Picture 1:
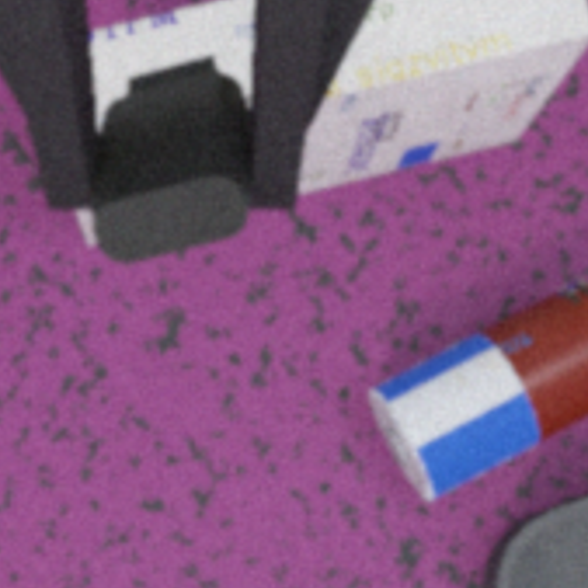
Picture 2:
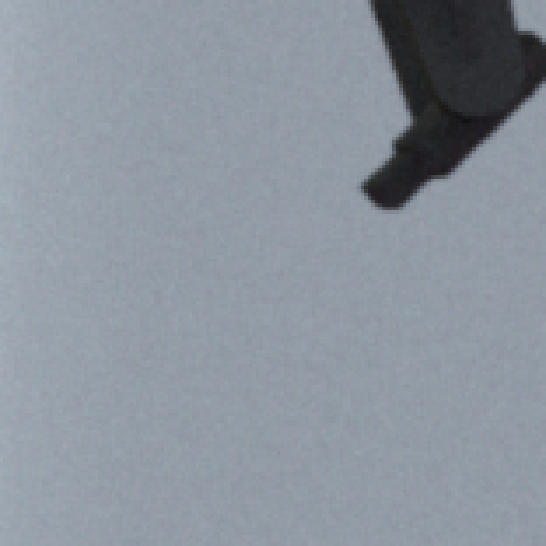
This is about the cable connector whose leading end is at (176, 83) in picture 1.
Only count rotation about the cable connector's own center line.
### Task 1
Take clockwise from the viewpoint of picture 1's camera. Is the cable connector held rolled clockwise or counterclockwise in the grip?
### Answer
Counterclockwise
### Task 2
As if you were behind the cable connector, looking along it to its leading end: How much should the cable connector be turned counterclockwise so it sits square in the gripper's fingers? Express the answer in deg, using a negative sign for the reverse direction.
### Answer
-16
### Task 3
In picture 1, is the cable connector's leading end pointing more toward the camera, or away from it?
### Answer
Away
